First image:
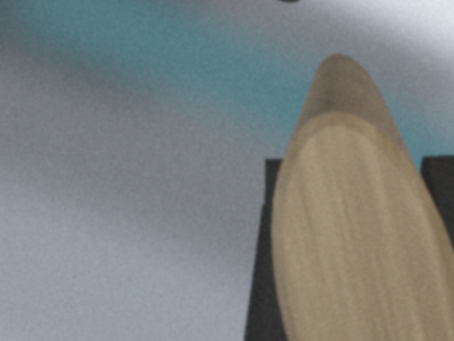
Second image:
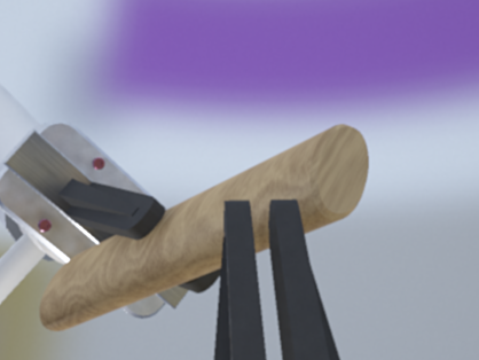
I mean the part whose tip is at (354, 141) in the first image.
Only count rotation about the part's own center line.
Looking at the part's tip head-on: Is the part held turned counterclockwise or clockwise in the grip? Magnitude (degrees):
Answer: clockwise, 13 degrees
